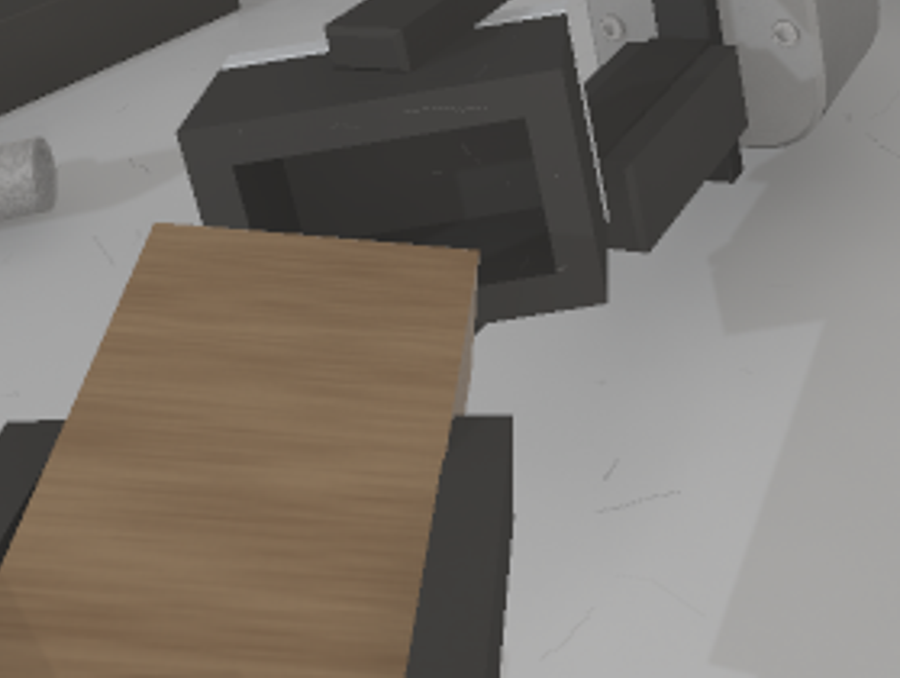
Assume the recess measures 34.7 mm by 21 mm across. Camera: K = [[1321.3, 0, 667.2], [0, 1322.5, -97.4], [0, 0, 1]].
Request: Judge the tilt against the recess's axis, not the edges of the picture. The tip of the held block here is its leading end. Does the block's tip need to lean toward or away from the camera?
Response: It needs to lean away from the camera.
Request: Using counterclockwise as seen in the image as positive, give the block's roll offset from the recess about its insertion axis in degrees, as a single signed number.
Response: -15
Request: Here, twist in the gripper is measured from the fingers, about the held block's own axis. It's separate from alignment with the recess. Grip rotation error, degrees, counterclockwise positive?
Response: -5°
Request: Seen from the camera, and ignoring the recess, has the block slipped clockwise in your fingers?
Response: Yes
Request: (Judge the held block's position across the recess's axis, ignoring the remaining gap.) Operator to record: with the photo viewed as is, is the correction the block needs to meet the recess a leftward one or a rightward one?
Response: Rightward
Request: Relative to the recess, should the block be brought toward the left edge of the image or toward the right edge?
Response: It should be brought toward the right edge.
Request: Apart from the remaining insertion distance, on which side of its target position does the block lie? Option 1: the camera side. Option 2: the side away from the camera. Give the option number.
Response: 2
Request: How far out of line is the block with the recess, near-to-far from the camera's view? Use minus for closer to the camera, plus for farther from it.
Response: +3 mm
